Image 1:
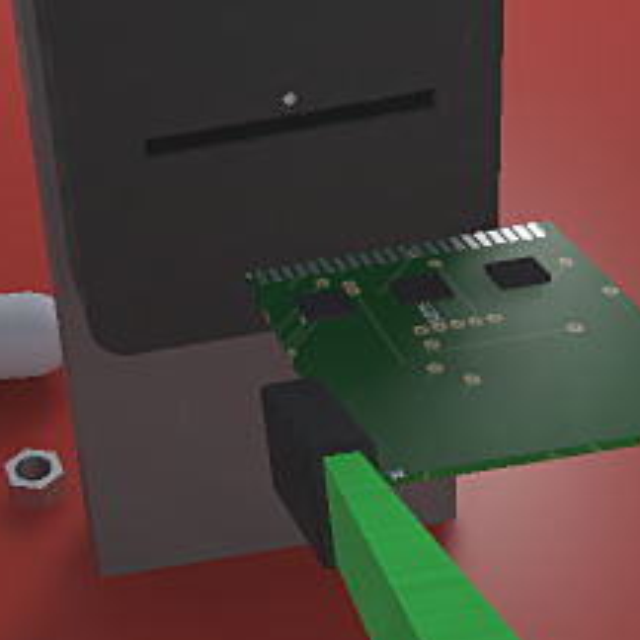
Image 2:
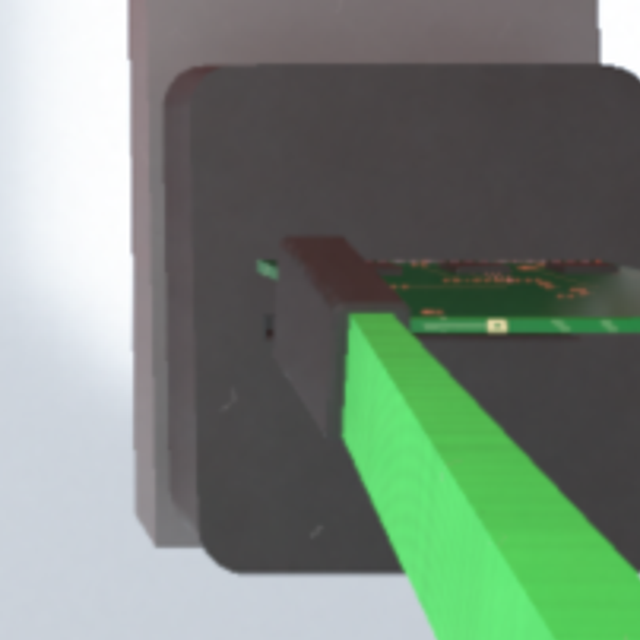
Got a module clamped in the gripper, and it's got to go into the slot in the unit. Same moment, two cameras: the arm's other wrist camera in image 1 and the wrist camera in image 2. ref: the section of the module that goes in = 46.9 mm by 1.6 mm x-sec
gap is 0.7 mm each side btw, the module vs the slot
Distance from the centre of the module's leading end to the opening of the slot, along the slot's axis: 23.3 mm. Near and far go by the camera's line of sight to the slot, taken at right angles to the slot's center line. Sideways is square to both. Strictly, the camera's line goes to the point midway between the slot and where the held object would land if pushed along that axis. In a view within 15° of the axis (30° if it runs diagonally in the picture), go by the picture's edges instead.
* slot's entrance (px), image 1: [289, 124]
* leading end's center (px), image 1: [395, 250]
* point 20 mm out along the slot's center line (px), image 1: [332, 178]
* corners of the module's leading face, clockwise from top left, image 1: [247, 271], [545, 220], [544, 229], [247, 280]
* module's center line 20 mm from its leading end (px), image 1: [452, 322]
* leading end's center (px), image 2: [425, 265]
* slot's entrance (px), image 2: [421, 326]
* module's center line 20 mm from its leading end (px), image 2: [487, 285]
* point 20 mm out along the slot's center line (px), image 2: [476, 351]
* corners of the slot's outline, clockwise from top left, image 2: [266, 317], [577, 316], [577, 336], [266, 337]
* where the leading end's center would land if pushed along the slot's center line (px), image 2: [366, 245]
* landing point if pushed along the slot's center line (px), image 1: [341, 181]

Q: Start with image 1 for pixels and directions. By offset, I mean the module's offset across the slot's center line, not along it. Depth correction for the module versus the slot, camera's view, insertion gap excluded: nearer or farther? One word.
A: nearer

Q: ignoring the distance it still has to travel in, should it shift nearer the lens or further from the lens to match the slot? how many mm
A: nearer the lens, 15.0 mm

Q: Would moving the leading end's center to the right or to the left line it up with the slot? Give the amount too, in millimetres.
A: 0.8 mm left
